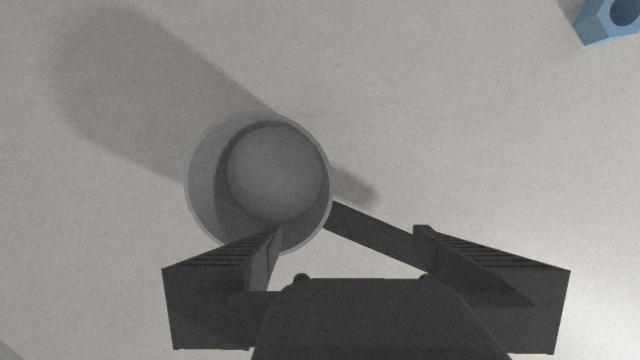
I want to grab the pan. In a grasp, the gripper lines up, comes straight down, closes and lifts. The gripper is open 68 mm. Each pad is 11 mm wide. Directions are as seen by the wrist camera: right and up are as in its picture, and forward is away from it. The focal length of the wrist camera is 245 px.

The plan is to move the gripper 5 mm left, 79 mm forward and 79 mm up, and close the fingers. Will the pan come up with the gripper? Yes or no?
No

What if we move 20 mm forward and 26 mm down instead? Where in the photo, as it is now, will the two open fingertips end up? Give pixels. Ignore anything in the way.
[285, 271] and [398, 272]

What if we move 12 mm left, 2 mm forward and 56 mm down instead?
[258, 339] and [386, 341]

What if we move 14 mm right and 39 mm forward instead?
[310, 223] and [410, 223]

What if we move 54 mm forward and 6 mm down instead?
[292, 228] and [384, 228]

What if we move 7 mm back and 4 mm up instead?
[279, 232] and [417, 232]

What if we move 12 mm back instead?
[277, 242] and [421, 242]

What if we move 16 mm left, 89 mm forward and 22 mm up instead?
[279, 188] and [355, 188]
